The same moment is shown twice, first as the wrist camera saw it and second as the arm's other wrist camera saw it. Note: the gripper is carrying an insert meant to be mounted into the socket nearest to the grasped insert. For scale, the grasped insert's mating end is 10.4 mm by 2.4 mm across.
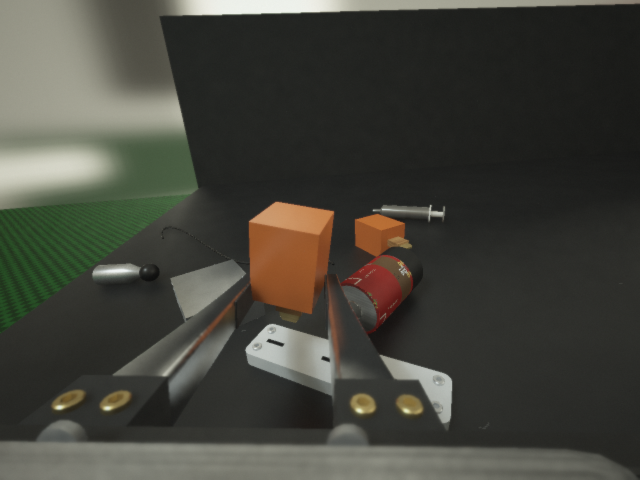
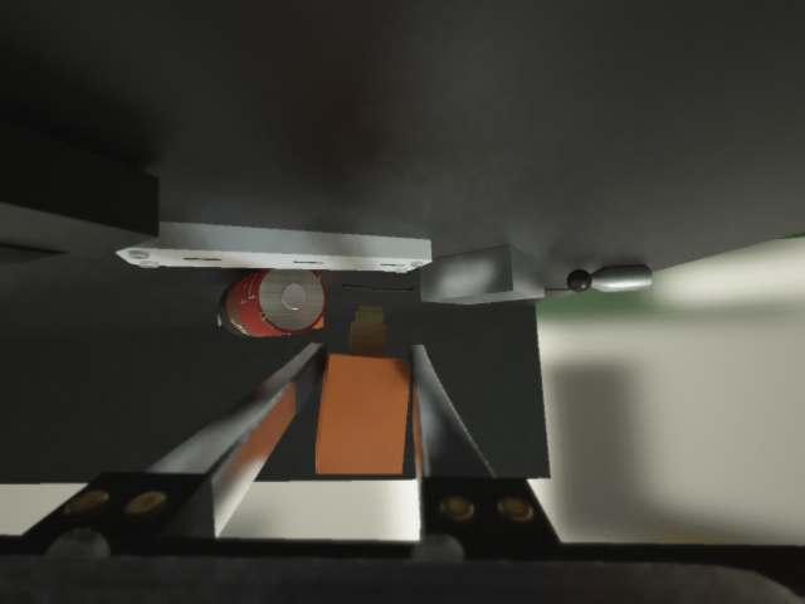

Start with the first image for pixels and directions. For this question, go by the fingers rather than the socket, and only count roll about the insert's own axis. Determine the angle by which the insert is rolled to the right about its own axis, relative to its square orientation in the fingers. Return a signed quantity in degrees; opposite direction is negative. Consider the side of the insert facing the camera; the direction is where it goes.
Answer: -14
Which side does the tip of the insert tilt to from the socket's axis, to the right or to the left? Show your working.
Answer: Tip at (289, 320)
50 mm back along its center line: (294, 232)
If it were straight, that would be at (278, 229)
The difference has a component of 14.7 px to the right
At about 2.27 px/mm, that's 14.7 / 2.27 = 6.5 mm
Its tail end leans asin(6.5 / 50) = 7° that way, so its tip points to the left
=> Left
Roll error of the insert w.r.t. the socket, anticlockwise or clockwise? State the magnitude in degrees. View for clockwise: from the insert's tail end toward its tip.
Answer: Anticlockwise, 11°
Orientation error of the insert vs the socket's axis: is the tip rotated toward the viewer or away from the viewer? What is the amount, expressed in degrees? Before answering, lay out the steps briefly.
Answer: If it were straight, the insert would be seen about 52° from end-on
It's seen about 48° from end-on
Its tail end leans 52 - 48 = 4° toward the viewer, so its tip points away from the viewer
=> Away, 4°
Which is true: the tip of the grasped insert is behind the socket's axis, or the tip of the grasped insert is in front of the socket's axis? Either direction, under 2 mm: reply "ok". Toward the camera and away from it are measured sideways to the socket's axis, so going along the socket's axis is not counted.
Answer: In front
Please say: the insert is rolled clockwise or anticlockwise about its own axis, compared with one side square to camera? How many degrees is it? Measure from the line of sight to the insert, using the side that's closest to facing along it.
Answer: Clockwise, 18°
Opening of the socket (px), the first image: (275, 342)
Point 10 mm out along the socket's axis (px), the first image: (273, 328)
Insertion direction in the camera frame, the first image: [0.06, 0.92, 0.38]
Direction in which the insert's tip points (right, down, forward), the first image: [-0.09, 0.90, 0.43]
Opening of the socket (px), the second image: (392, 265)
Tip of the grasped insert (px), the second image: (370, 306)
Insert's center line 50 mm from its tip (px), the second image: (357, 439)
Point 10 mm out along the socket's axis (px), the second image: (394, 289)
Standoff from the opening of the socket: 16.2 mm
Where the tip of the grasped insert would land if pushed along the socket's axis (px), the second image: (368, 265)
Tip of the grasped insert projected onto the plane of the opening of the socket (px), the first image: (292, 344)
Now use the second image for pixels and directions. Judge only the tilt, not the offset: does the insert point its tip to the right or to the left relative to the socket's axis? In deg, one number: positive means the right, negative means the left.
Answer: 8
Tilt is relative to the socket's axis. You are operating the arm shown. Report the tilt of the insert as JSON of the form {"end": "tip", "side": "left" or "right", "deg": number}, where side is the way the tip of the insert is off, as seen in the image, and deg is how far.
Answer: {"end": "tip", "side": "right", "deg": 8}
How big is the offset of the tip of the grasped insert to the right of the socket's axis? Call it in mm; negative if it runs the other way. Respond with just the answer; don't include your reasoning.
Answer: -9.6
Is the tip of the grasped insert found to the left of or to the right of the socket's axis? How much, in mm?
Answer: Left, 9.6 mm
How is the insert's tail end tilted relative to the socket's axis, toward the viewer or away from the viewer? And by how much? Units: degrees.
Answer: Toward, 3°
